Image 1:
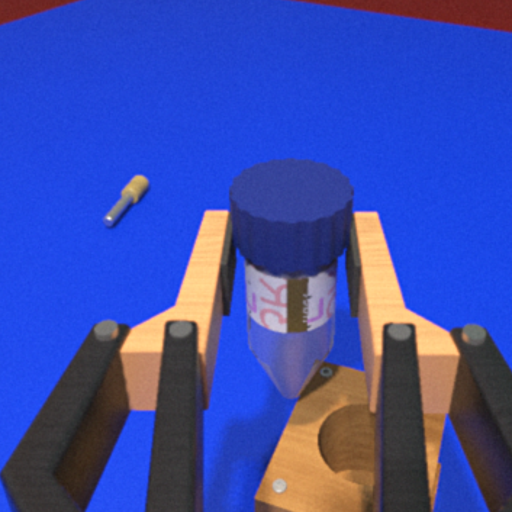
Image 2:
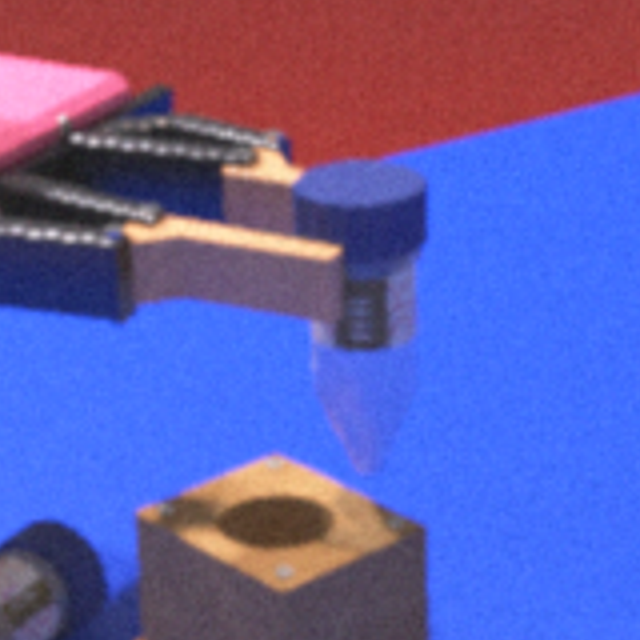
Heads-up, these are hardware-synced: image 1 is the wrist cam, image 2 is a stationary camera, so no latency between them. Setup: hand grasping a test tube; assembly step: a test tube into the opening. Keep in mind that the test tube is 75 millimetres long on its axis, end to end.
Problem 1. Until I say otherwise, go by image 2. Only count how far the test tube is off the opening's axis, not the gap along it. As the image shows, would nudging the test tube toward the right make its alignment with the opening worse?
Yes

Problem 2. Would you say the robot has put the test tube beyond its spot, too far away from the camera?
Yes

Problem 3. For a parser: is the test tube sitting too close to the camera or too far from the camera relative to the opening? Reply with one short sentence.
It is too far from the camera.
